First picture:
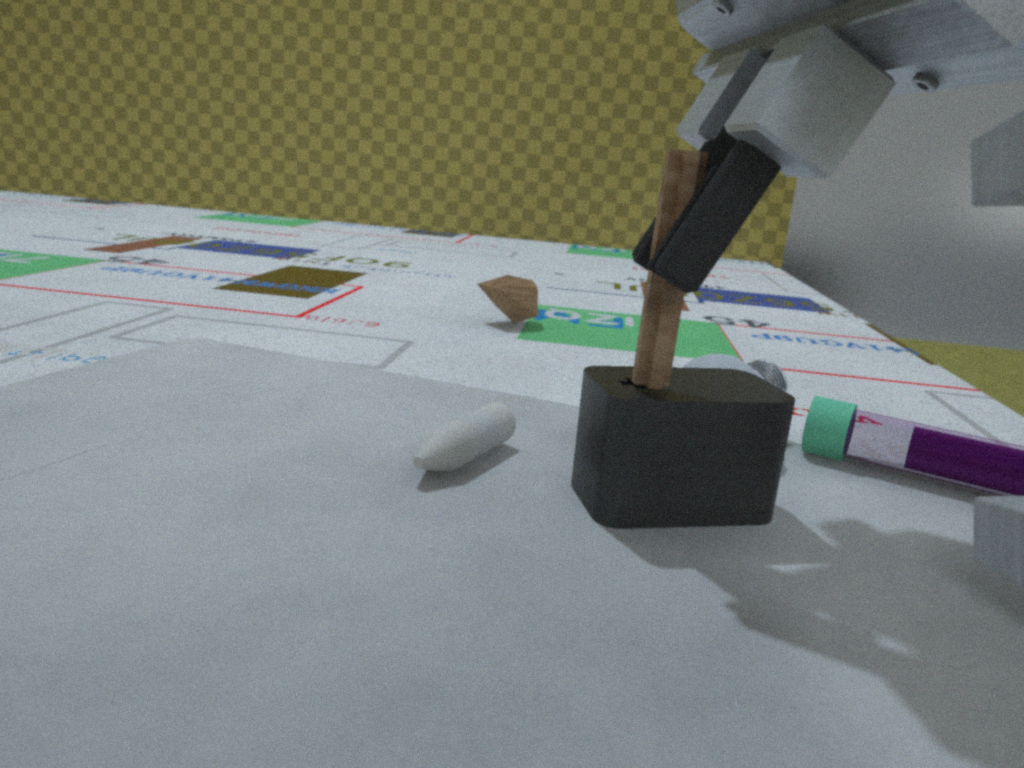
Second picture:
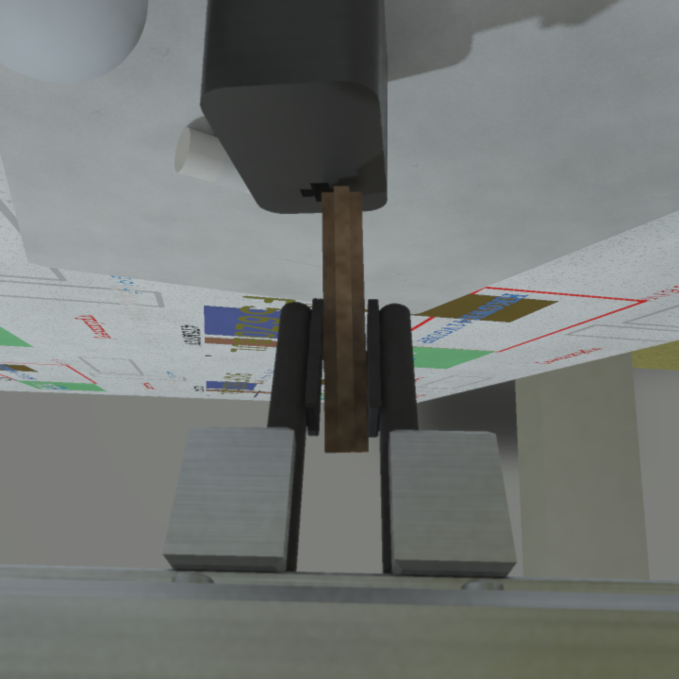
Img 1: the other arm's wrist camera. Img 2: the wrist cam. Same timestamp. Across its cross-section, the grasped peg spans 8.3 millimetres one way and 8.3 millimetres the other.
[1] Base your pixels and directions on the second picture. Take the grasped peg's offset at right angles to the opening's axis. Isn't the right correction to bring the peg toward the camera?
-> No

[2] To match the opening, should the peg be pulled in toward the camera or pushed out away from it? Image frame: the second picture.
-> Pushed out

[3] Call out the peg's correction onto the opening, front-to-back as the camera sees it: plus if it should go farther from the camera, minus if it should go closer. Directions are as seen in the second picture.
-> +1.9 mm

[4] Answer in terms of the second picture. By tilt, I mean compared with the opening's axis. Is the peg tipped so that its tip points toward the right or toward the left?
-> Its tip points toward the left.

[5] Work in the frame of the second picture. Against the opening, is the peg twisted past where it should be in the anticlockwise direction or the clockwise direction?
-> clockwise

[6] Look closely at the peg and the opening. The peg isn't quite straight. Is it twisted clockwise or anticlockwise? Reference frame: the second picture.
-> clockwise

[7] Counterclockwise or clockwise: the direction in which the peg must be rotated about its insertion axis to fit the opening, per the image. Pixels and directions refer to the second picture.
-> counterclockwise

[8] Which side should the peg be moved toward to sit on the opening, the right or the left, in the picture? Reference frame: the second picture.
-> left

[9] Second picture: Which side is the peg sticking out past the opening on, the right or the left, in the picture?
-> right

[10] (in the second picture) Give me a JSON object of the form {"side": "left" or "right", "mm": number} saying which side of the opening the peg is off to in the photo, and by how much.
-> {"side": "right", "mm": 4.2}
